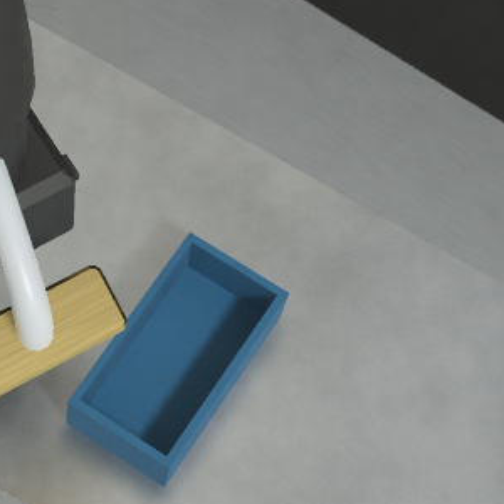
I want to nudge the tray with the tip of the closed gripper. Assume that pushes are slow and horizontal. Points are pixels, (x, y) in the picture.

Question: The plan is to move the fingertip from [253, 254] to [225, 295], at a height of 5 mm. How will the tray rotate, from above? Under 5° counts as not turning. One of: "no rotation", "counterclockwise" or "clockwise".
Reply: no rotation

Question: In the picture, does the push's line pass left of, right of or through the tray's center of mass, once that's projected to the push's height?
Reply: Through it

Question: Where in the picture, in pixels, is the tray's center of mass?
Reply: [176, 360]

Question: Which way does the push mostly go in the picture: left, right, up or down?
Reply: down
